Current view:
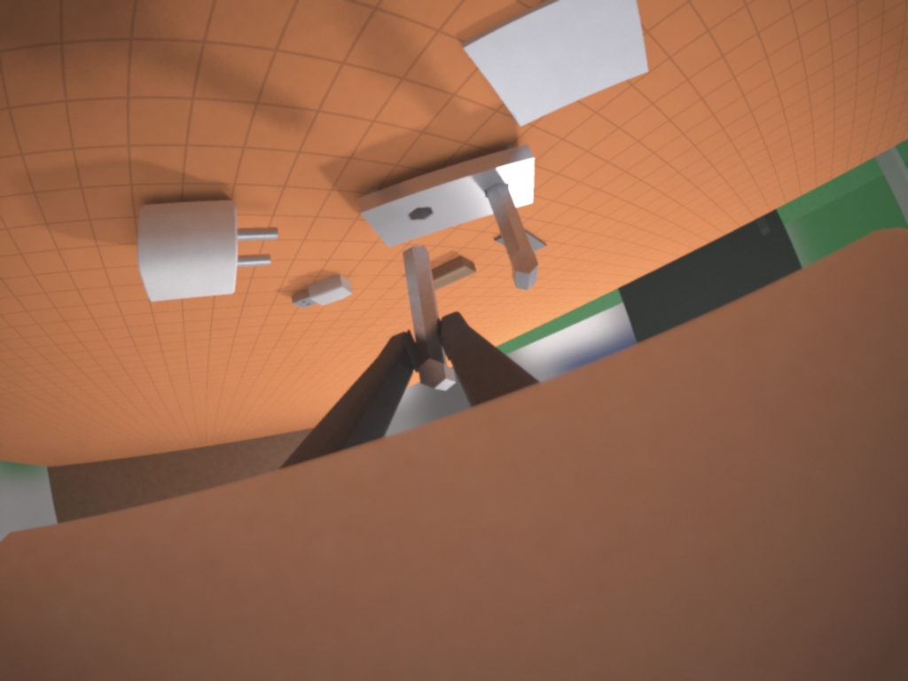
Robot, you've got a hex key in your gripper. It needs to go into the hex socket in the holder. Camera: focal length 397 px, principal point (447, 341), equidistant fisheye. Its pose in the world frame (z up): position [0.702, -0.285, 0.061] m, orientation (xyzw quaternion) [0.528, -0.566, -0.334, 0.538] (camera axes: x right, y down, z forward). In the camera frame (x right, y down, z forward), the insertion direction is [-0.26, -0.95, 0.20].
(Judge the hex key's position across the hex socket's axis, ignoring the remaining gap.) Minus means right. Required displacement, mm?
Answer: -5.3 mm
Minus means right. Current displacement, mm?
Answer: 5.3 mm
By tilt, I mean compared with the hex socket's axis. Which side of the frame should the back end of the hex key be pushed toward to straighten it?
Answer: Right
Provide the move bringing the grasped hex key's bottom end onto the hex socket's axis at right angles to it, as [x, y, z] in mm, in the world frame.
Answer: [-5.5, -6.5, 0.0]
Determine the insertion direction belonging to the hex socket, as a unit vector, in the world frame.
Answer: [0.00, 0.00, -1.00]
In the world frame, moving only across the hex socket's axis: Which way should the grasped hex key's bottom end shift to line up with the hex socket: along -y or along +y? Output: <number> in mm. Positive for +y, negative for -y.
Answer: -6.5
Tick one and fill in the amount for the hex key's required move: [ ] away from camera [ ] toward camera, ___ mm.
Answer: Away from camera, 6.7 mm
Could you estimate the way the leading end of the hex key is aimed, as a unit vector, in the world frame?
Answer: [0.03, -0.09, -1.00]
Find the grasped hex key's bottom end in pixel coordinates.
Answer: (415, 250)
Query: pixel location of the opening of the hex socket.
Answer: (420, 214)
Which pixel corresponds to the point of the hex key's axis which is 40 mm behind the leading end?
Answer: (433, 363)
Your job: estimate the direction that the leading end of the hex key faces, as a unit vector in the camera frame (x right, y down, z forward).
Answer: [-0.16, -0.97, 0.18]
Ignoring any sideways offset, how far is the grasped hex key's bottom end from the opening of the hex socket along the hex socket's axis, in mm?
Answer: 17.4 mm
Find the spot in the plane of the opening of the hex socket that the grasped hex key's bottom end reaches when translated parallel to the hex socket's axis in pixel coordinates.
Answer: (404, 209)
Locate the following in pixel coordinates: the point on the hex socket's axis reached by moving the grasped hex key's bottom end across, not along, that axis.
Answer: (431, 253)
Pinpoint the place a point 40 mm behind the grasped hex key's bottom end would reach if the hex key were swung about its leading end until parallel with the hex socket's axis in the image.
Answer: (444, 360)
